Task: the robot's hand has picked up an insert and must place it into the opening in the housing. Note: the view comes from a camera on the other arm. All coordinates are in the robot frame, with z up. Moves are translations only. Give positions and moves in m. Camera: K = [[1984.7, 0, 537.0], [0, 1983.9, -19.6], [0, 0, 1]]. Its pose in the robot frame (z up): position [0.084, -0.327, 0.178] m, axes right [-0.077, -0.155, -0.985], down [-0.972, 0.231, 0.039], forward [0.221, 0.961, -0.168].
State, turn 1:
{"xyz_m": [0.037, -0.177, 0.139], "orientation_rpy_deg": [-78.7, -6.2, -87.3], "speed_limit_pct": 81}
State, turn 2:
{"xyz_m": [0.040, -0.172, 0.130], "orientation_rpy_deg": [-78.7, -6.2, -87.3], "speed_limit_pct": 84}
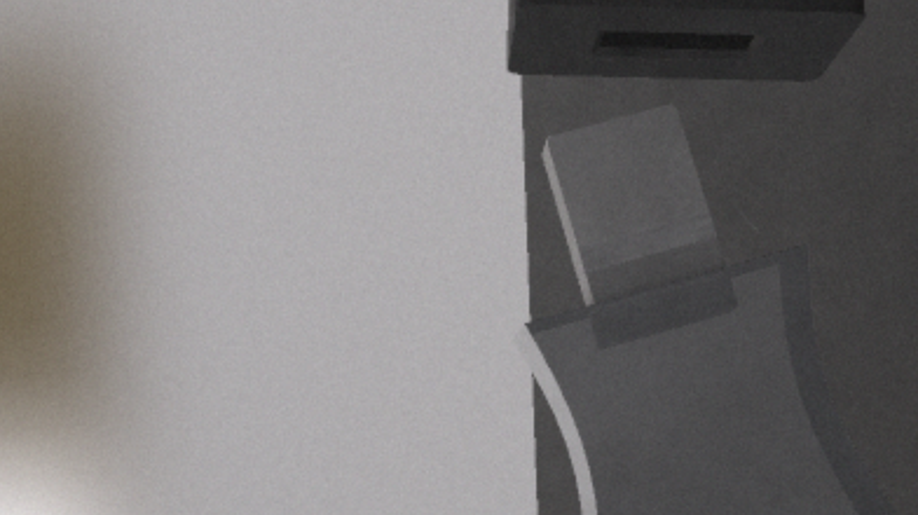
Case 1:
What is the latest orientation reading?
[-78.7, -6.2, -87.3]

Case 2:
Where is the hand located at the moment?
[0.040, -0.172, 0.130]
